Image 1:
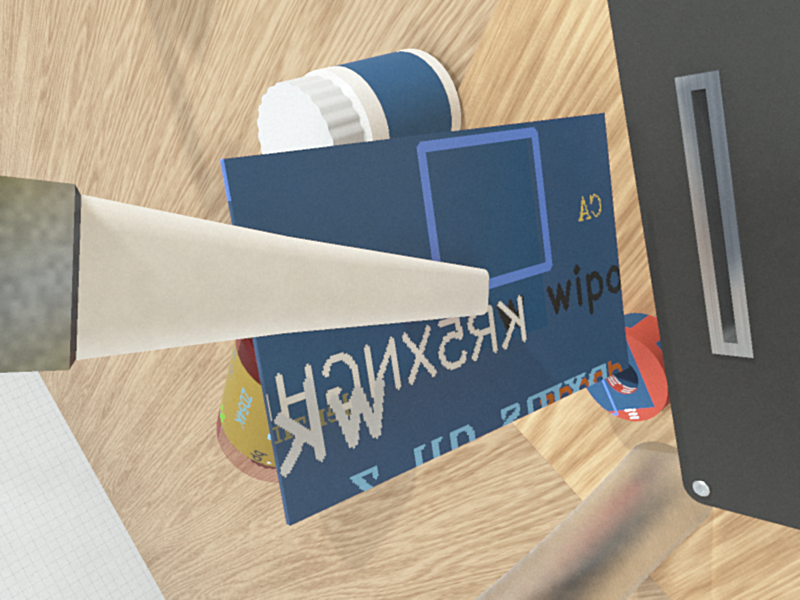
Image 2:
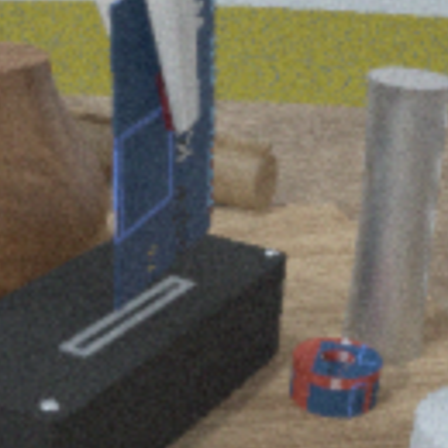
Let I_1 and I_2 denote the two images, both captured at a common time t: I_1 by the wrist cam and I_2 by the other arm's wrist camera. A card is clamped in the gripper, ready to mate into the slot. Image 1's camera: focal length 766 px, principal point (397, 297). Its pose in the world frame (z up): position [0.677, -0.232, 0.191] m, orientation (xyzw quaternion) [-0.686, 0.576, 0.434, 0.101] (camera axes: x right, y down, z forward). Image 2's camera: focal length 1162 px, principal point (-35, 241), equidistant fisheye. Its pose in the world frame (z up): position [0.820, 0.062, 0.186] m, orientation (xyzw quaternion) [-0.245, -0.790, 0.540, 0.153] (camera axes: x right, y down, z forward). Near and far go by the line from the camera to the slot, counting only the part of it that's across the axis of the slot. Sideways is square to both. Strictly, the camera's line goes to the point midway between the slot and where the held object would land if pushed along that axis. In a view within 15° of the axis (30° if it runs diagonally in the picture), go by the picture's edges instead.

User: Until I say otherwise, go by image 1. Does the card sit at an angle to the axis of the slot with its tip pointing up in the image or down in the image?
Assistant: Down
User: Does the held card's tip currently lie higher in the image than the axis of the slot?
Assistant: Yes
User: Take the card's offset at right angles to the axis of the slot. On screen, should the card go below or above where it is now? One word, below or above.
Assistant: below
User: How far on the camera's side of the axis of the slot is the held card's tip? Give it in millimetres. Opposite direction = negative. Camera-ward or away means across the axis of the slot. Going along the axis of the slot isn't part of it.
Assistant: -10.1
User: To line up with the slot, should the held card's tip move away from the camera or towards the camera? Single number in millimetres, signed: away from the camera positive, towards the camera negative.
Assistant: -10.1
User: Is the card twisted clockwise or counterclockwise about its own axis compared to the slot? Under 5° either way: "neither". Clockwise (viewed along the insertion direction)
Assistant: neither
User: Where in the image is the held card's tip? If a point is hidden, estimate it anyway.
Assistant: (616, 243)
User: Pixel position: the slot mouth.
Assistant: (715, 222)
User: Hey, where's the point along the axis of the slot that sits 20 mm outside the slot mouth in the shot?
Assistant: (668, 252)
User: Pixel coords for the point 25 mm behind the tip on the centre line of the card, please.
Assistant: (537, 266)
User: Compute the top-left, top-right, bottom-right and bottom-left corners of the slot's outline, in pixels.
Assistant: (690, 90), (705, 88), (737, 343), (723, 342)
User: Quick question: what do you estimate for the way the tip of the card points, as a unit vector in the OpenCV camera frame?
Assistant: [0.77, -0.22, 0.60]
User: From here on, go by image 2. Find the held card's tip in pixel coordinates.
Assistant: (167, 266)
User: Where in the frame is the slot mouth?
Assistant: (131, 313)
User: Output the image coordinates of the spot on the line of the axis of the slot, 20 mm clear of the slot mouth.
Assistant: (133, 251)
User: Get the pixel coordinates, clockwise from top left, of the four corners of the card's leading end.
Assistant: (118, 309), (207, 227), (210, 228), (121, 309)
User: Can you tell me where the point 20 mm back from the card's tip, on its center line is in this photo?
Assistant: (167, 204)
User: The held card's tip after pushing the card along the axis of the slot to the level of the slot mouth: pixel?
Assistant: (164, 326)
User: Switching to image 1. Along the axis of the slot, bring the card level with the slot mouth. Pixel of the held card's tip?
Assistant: (661, 216)
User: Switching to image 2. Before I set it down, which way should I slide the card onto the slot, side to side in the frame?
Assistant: Left
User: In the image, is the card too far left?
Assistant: No
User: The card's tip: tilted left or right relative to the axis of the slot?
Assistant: Right
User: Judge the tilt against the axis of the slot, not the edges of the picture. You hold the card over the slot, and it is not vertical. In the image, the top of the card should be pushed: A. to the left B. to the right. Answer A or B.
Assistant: B
